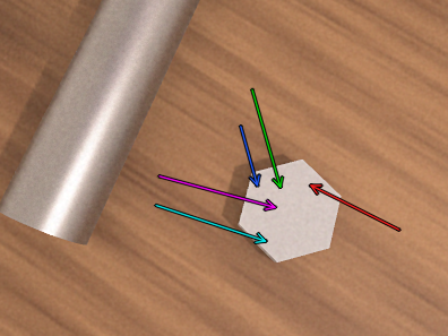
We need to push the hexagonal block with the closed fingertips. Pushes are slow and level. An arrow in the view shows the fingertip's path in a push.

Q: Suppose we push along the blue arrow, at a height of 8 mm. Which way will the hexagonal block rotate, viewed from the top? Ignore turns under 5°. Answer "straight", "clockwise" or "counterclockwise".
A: counterclockwise

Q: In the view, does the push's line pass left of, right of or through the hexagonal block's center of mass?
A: Left of it

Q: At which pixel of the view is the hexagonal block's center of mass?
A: (288, 211)
